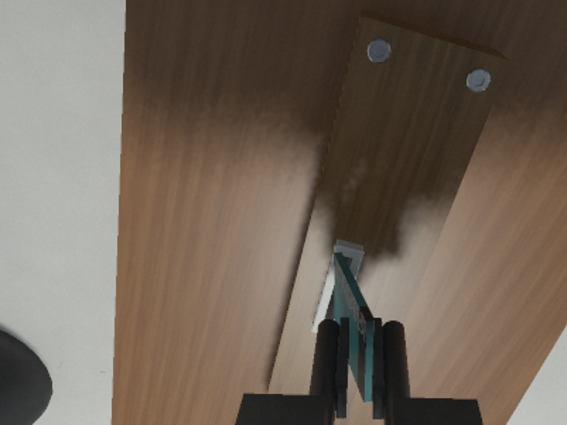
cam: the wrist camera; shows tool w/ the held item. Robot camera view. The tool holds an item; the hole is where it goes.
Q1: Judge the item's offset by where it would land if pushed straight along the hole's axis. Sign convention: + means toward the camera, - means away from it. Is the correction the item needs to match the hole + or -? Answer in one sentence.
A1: The correction is -.
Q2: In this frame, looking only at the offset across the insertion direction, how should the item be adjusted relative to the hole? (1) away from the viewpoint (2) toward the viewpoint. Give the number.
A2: 1
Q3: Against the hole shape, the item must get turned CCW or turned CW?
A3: CW
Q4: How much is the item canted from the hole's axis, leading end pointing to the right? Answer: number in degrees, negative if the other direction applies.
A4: -15.4
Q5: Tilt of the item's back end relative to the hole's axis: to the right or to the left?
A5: right
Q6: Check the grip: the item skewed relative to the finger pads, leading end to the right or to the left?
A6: left
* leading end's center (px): (337, 290)
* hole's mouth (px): (336, 294)
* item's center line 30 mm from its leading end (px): (366, 358)
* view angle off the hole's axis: 32.7 degrees
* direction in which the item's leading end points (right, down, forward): [-0.23, -0.53, 0.81]
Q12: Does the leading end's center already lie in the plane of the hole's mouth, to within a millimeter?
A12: yes
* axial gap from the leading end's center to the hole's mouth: 0.4 mm
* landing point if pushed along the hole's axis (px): (338, 289)
